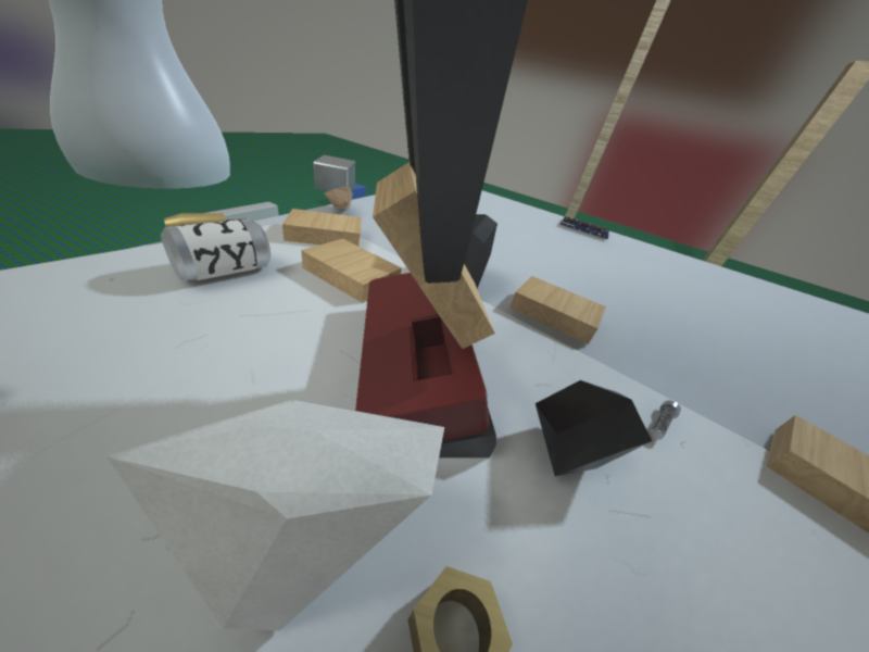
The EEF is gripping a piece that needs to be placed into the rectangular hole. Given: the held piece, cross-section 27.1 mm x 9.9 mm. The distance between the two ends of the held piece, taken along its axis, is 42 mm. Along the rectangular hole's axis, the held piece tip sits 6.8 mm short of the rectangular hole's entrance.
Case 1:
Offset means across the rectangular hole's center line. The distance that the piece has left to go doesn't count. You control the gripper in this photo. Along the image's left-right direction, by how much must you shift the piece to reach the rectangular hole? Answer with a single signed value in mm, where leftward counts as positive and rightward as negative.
+14 mm
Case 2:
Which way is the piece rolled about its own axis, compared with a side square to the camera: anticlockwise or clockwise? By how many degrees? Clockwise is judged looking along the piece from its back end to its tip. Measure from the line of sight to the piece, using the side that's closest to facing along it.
7.4 degrees clockwise
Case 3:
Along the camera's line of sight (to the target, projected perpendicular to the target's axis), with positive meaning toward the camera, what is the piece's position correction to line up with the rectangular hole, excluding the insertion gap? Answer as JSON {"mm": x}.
{"mm": 4}
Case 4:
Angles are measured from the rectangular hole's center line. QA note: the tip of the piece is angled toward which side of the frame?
Right
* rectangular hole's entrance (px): x=429, y=343
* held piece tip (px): x=468, y=312
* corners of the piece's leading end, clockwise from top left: x=448, y=296, x=474, y=282, x=495, y=333, x=462, y=349
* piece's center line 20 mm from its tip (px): x=438, y=261
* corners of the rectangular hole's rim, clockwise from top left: x=410, y=320, x=439, y=315, x=451, y=372, x=415, y=378
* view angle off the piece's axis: 53.1 degrees
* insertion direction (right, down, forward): [0.14, 0.77, 0.62]
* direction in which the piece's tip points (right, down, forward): [0.47, 0.66, 0.58]
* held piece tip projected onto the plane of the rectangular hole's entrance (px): x=470, y=329
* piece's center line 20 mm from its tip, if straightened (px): x=463, y=252
